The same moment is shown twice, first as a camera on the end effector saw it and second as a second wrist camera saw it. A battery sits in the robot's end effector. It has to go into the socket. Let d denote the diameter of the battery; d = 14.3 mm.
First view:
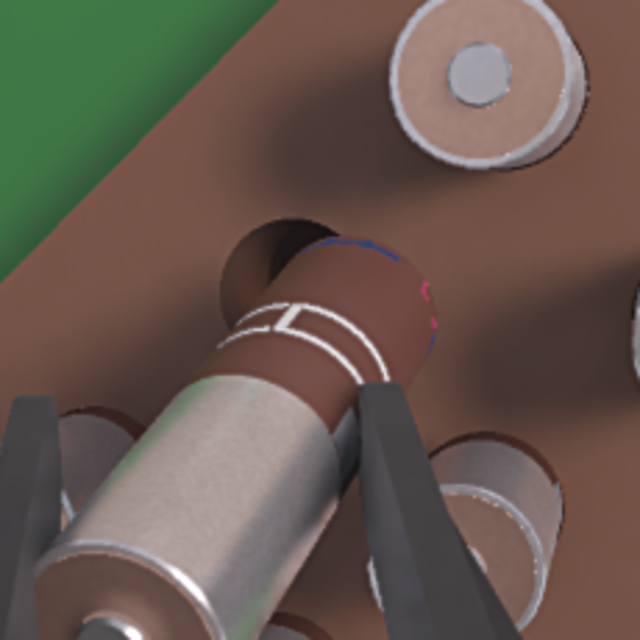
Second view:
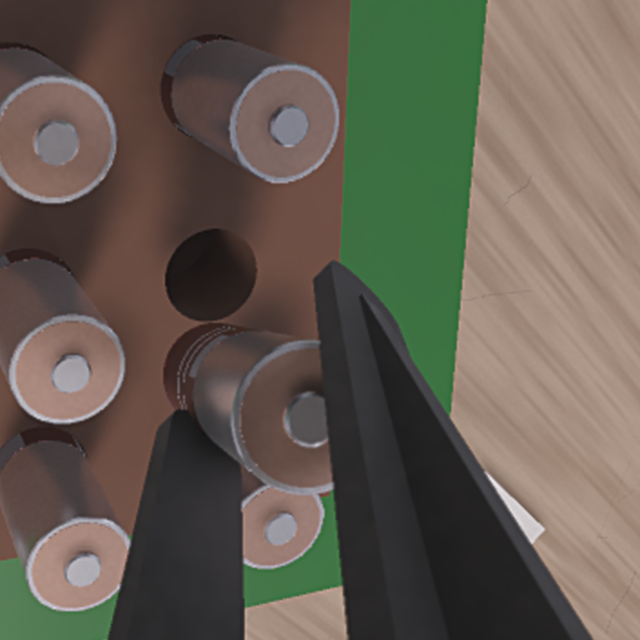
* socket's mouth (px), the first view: x=292, y=293
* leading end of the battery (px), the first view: x=356, y=311
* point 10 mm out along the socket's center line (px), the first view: x=270, y=301
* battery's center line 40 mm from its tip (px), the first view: x=180, y=557
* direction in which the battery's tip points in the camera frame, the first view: [0.38, -0.46, 0.80]
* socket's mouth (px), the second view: x=211, y=276
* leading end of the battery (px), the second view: x=214, y=374
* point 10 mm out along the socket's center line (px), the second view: x=235, y=297
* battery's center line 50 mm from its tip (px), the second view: x=308, y=418
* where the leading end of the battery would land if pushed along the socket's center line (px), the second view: x=170, y=324
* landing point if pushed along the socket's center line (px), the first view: x=390, y=295
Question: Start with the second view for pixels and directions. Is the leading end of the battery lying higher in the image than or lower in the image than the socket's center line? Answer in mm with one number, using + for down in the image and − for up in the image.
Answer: 7.0
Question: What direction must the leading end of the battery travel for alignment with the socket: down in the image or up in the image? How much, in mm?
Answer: up, 7.0 mm
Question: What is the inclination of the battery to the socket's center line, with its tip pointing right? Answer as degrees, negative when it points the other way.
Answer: 8
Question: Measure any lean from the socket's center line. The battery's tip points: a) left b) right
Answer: b
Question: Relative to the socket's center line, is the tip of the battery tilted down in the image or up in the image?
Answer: down
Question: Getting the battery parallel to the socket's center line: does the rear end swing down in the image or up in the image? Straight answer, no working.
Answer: down
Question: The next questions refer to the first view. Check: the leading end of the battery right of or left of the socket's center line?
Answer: right
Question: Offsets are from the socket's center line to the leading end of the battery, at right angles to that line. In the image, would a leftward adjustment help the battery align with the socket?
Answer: Yes
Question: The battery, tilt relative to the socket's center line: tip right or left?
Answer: right
